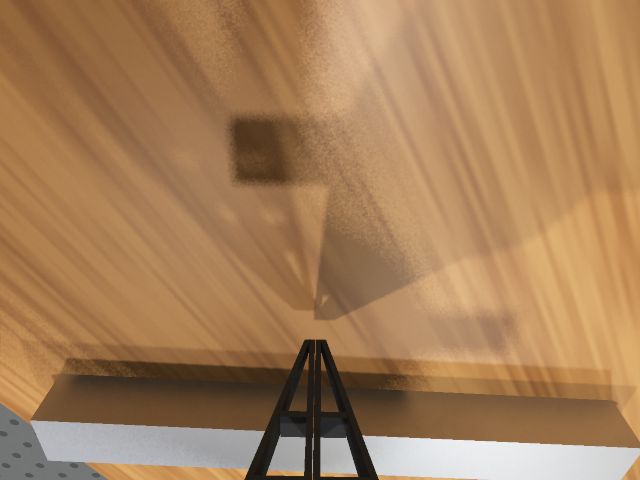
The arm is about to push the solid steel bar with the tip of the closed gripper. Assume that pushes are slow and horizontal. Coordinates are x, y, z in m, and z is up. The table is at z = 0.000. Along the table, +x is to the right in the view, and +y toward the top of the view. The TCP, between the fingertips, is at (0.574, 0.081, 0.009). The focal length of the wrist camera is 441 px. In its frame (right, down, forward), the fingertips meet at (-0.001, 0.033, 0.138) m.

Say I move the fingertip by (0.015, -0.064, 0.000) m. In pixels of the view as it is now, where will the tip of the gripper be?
(354, 463)

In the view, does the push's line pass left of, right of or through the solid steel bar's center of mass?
Through it

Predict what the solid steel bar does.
It slides along with almost no turn.

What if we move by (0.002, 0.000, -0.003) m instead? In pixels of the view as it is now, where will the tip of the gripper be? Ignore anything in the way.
(320, 338)
